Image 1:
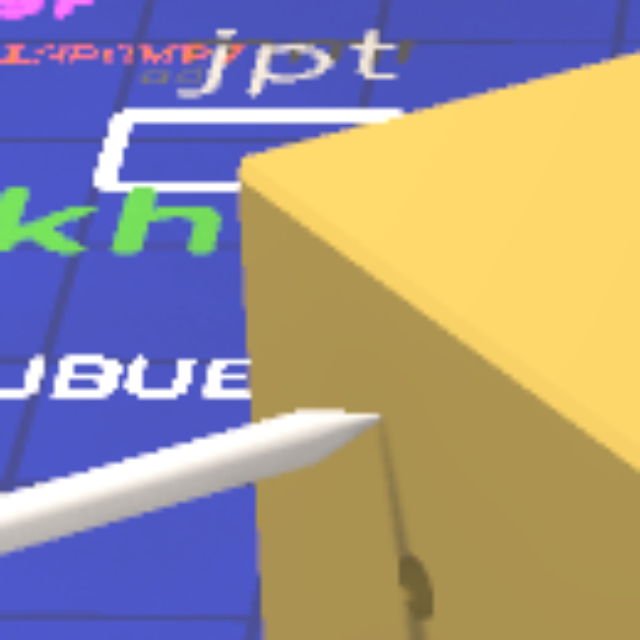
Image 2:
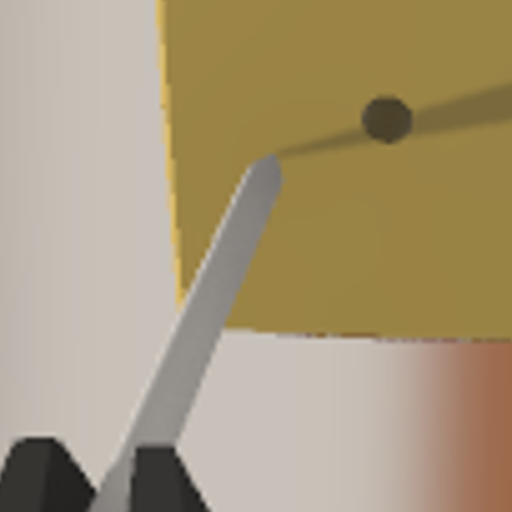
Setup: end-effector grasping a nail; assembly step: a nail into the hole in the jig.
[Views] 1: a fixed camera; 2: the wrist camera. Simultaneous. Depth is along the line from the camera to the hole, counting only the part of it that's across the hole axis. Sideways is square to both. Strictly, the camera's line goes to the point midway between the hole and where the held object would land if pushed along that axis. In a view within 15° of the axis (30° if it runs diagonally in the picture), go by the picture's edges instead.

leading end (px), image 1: (378,417)
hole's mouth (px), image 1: (416,587)
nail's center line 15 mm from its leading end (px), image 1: (178,474)
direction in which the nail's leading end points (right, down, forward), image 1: [0.87, -0.31, 0.38]
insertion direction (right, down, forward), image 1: [0.87, -0.31, 0.38]
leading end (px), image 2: (273,156)
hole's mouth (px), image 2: (387,119)
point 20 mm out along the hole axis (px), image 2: (362,207)
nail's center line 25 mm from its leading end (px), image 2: (222,272)
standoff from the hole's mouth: 0.2 mm
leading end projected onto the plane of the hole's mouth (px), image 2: (273,155)
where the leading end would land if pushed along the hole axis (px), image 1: (380,416)
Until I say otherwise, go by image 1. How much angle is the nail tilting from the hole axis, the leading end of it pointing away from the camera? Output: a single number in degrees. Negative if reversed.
0
